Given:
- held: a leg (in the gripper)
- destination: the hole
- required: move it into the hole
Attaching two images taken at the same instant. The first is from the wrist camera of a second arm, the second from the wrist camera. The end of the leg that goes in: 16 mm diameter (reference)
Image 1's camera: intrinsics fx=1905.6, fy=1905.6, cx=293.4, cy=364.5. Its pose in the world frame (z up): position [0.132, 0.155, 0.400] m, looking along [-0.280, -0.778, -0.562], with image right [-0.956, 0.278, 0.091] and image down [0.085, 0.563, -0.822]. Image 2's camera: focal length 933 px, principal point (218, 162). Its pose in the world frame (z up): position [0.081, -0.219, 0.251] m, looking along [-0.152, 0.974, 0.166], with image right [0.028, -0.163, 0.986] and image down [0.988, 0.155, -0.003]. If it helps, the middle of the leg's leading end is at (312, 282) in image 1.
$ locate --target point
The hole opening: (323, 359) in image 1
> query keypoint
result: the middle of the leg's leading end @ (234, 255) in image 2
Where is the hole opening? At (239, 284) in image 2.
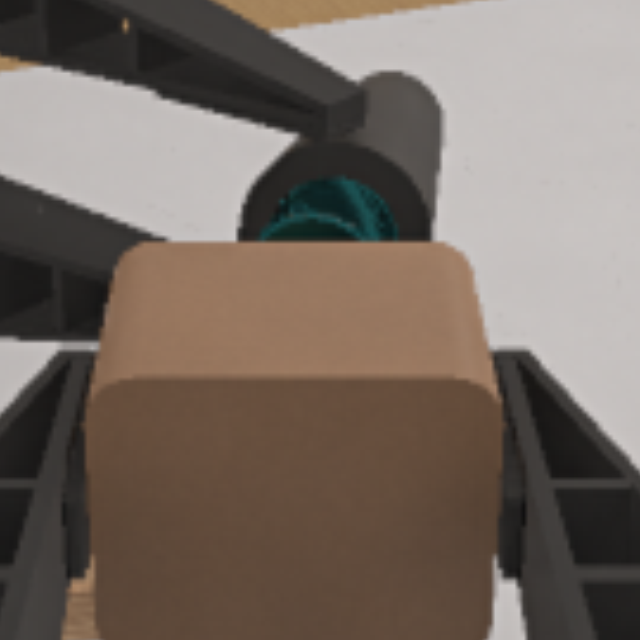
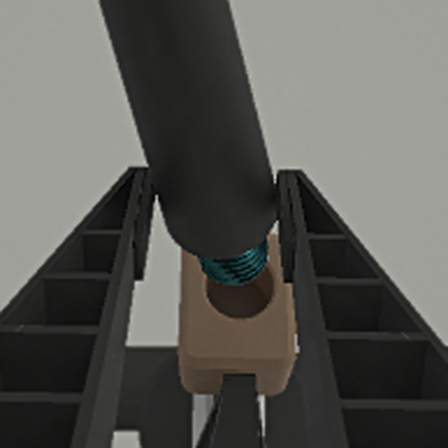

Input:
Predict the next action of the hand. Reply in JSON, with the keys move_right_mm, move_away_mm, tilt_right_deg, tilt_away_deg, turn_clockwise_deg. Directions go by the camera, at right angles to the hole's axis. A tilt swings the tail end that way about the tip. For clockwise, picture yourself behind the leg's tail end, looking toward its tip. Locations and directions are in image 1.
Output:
{"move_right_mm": 0.9, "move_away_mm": -1.9, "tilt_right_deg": -7, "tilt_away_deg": -9, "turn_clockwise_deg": 0}
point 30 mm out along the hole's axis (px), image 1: (319, 243)
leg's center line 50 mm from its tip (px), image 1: (358, 188)
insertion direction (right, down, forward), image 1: [0.00, 0.45, -0.90]
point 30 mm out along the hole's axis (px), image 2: (244, 241)
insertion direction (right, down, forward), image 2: [-0.01, 0.43, 0.90]
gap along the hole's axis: 23.3 mm
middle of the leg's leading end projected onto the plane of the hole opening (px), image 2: (231, 287)
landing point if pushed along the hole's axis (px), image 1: (314, 377)
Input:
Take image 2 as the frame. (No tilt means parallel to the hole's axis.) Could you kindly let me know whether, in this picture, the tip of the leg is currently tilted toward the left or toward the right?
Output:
The tip is tilted toward the right.
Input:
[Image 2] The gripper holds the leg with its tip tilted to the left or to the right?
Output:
The tip is tilted to the right.
